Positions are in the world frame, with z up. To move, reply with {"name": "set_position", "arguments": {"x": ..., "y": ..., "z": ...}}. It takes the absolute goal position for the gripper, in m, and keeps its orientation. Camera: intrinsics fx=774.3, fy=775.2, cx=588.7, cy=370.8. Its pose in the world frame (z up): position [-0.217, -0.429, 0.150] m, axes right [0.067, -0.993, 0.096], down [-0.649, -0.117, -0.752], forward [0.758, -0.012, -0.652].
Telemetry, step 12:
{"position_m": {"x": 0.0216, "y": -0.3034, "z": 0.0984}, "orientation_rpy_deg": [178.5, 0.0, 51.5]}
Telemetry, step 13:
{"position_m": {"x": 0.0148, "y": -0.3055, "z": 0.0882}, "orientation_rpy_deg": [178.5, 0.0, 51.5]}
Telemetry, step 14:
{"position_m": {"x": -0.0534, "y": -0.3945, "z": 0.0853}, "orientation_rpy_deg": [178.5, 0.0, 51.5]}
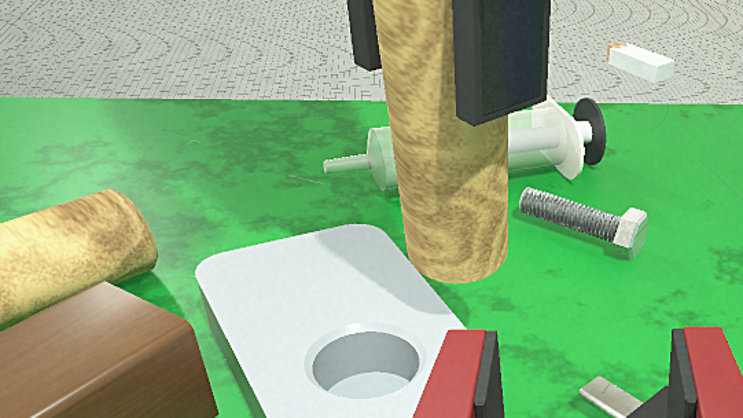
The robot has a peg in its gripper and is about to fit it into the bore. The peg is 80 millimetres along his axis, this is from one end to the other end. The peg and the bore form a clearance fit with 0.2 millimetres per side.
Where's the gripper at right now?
{"x": -0.0534, "y": -0.3945, "z": 0.0853}
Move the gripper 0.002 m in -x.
{"name": "set_position", "arguments": {"x": -0.0554, "y": -0.3945, "z": 0.0853}}
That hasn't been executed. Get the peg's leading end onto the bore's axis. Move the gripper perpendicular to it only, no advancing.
{"name": "set_position", "arguments": {"x": -0.0800, "y": -0.3758, "z": 0.0853}}
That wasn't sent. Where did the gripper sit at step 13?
{"x": 0.0148, "y": -0.3055, "z": 0.0882}
